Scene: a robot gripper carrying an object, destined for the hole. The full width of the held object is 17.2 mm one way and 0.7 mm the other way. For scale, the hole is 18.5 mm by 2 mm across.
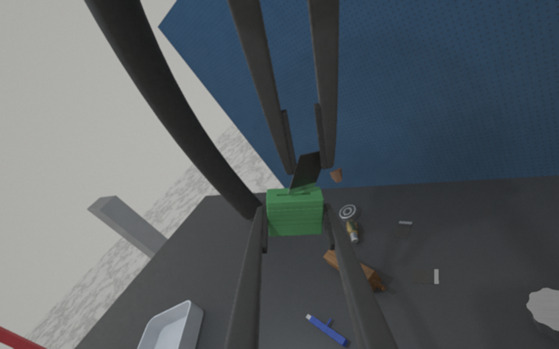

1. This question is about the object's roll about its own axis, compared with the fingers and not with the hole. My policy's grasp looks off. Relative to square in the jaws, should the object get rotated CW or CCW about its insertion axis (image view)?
CW
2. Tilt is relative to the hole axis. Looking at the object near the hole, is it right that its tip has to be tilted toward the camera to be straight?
Yes
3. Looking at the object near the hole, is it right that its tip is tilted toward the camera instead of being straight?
No
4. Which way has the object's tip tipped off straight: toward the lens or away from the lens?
Away from the lens, by 14.3°.
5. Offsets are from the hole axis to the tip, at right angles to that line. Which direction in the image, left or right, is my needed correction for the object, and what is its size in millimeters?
Left, 4 mm
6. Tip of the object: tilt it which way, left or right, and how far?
14.1° to the right
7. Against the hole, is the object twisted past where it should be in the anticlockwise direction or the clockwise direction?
anticlockwise
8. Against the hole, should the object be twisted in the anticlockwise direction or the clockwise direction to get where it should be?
clockwise
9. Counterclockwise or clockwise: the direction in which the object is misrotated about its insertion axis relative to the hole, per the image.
counterclockwise
